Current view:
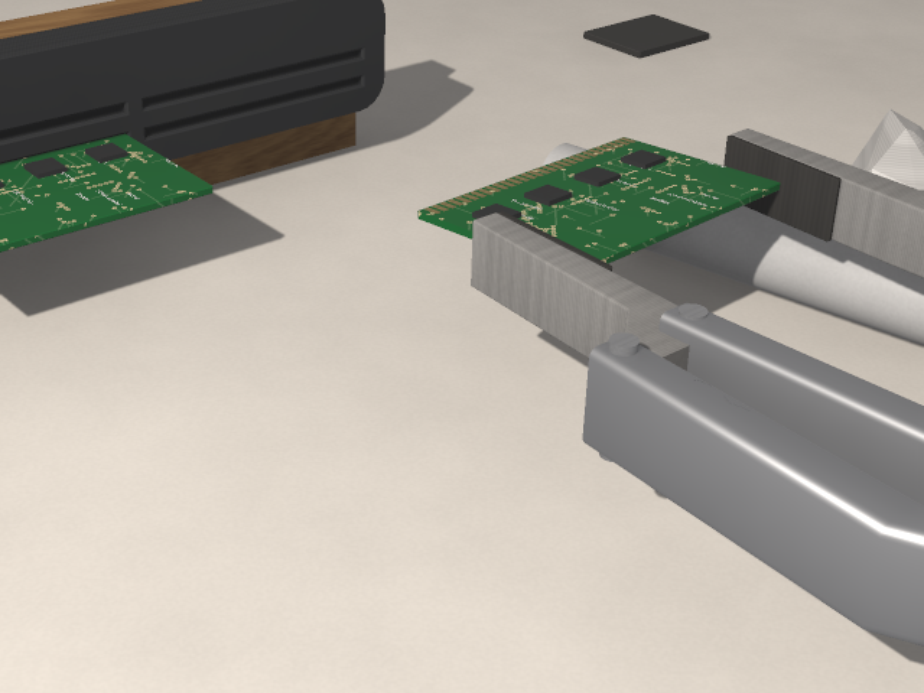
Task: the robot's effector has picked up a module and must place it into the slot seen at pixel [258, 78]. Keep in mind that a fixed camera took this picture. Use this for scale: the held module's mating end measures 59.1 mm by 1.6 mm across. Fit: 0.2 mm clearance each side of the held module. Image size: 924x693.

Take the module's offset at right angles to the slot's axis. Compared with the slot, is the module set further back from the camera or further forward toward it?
Further back
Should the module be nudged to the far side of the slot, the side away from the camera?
No
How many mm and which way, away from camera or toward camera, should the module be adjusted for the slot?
11.1 mm toward the camera.
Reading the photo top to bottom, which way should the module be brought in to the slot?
Toward the bottom
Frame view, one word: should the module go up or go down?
down
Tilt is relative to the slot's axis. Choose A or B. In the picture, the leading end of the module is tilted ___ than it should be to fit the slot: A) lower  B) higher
A
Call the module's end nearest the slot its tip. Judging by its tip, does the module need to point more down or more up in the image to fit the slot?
up
